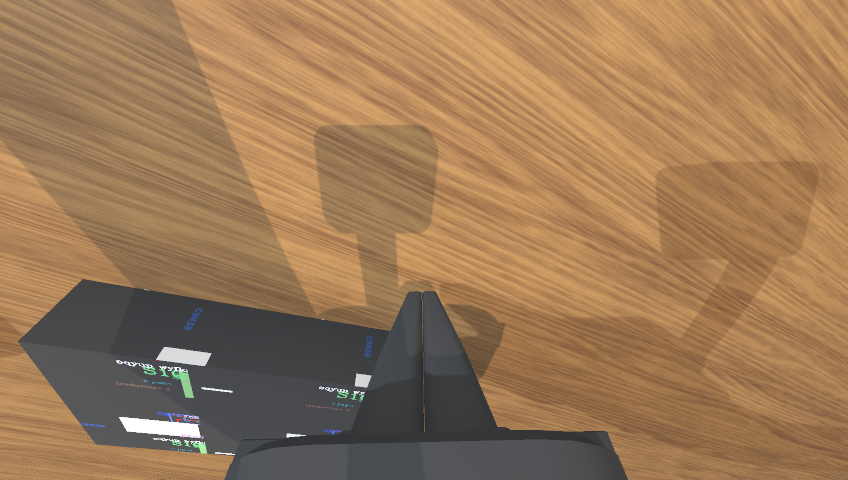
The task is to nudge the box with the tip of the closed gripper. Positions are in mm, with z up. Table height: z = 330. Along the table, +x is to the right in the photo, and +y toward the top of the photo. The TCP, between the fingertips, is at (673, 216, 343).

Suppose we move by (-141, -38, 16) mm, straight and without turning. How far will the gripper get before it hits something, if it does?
About 66 mm

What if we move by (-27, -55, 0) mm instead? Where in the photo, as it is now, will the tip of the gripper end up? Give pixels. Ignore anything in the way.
(368, 373)

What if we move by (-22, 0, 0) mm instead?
(366, 299)
